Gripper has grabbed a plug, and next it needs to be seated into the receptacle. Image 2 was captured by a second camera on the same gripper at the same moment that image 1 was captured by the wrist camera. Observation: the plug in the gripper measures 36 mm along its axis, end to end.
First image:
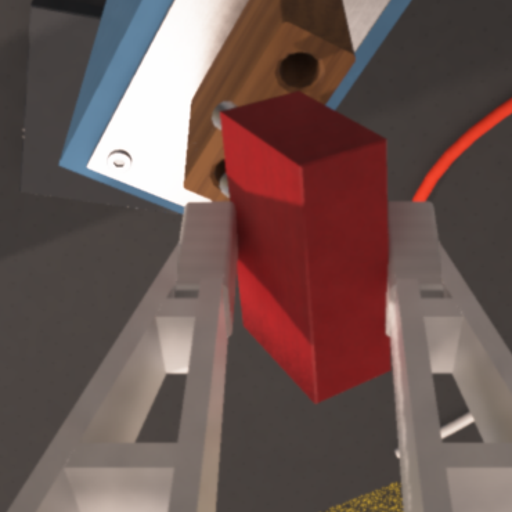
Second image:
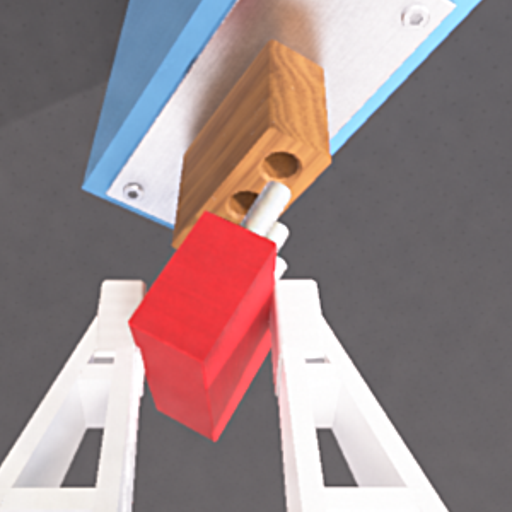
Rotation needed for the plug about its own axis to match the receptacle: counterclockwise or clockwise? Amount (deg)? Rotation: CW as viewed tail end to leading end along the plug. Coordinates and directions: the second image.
31° clockwise
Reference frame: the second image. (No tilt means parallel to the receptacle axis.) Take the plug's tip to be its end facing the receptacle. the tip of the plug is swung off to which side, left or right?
right
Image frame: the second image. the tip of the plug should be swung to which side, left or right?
left
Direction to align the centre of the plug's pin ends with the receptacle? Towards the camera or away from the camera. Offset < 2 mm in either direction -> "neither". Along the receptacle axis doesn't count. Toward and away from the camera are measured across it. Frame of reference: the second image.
Away
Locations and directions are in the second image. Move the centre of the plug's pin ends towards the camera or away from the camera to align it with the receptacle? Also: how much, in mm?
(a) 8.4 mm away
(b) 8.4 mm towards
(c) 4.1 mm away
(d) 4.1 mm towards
c
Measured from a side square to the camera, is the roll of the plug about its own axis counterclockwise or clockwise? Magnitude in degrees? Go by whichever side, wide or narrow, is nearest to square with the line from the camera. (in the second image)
16° counterclockwise
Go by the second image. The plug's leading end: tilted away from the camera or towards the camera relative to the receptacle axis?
Towards
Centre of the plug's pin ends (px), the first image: [232, 182]
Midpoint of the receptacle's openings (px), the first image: [265, 125]
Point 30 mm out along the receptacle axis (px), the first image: [270, 238]
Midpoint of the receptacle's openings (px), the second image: [246, 205]
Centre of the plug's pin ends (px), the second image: [276, 229]
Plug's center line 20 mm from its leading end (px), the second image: [223, 313]
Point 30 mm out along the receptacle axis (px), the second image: [241, 327]
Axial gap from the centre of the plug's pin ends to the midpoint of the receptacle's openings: 10.2 mm
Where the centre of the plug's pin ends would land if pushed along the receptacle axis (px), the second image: [276, 191]
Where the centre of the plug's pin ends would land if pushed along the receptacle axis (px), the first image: [232, 147]
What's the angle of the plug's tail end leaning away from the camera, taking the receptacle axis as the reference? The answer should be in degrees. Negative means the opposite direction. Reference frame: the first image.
-13
